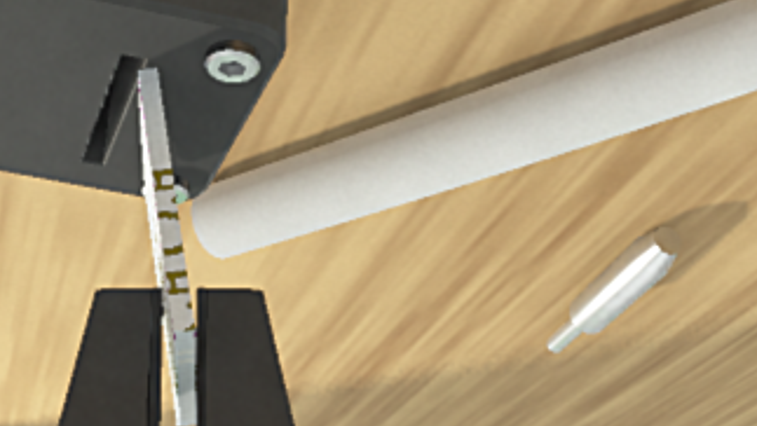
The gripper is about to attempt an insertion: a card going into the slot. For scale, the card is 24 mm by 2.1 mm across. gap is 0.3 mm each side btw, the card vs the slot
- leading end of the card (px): [150, 131]
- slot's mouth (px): [111, 114]
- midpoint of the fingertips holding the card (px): [179, 296]
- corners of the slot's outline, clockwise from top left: [121, 55], [145, 60], [102, 165], [81, 161]
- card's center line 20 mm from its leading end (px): [171, 281]
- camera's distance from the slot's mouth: 14.7 cm
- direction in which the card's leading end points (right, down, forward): [-0.14, -0.80, 0.58]
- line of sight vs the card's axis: 55 degrees
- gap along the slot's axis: 1.2 mm
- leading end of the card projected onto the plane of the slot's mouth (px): [151, 122]
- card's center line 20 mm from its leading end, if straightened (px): [134, 289]
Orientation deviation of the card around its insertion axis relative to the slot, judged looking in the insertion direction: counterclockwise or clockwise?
counterclockwise
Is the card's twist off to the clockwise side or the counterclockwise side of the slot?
counterclockwise
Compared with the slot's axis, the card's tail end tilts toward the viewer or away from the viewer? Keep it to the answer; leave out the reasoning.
toward
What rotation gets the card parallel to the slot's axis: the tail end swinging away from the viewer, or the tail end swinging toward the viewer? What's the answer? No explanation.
away
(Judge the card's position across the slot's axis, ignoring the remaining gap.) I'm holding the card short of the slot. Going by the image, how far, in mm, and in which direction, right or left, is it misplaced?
4.8 mm, right
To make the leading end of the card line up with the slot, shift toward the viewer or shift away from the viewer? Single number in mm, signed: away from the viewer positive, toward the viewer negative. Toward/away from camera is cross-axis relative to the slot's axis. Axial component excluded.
-0.9
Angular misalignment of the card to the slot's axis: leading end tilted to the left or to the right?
left
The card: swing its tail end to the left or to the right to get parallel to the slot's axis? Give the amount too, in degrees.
11 degrees left
